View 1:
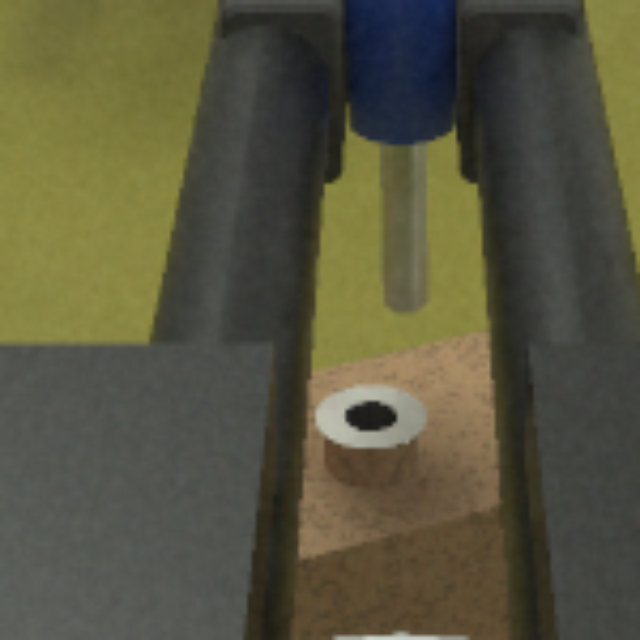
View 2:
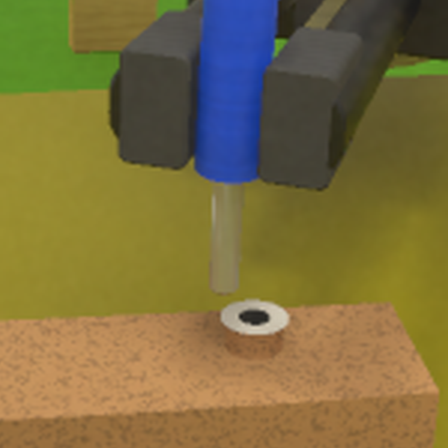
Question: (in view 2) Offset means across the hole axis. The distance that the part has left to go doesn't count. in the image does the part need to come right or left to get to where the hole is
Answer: right
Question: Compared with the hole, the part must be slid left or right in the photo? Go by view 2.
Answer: Right
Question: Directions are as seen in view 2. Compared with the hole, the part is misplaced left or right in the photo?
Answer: Left
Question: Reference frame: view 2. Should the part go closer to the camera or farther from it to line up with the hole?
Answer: Farther
